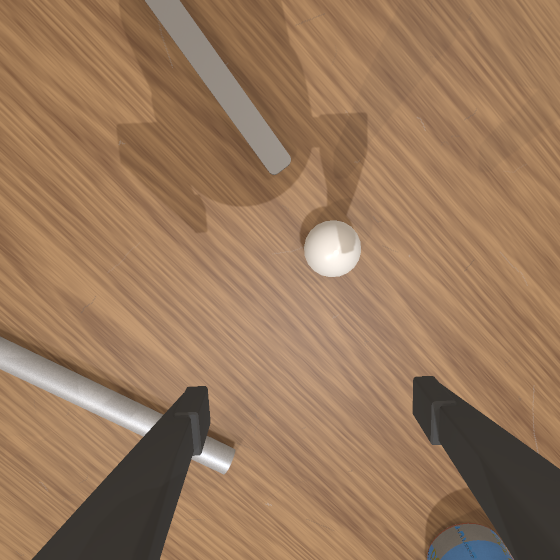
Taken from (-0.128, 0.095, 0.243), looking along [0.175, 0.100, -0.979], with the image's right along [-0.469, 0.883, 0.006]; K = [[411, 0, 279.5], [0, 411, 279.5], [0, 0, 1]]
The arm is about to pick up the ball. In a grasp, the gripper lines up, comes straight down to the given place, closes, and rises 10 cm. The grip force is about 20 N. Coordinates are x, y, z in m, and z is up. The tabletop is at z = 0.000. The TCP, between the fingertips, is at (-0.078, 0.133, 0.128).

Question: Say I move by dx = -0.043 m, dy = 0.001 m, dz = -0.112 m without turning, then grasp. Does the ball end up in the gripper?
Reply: Yes
